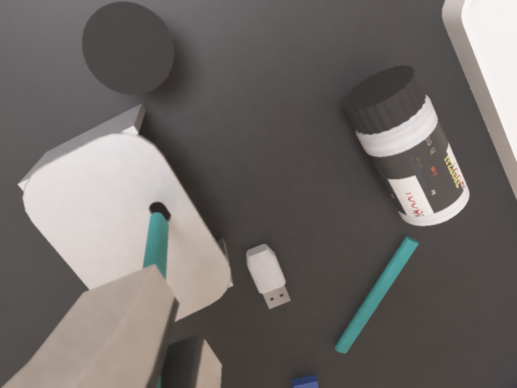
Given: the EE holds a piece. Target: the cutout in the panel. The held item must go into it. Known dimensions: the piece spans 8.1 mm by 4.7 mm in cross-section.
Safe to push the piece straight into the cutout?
Yes. It's lined up and straight, so guide it straight in.

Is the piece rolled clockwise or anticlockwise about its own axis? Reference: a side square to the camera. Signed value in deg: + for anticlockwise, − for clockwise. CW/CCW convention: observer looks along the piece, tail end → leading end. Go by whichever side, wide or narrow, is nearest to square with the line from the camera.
35

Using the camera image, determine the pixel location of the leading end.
(159, 222)

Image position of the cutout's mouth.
(160, 213)

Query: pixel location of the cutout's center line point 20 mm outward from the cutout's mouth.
(157, 242)

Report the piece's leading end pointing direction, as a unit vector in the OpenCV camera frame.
[-0.16, -0.41, 0.90]

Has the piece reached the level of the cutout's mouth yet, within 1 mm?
No

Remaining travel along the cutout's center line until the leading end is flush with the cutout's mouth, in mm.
6.6 mm

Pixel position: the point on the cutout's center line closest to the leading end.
(159, 222)

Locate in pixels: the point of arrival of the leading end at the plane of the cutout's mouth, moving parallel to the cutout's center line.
(160, 213)
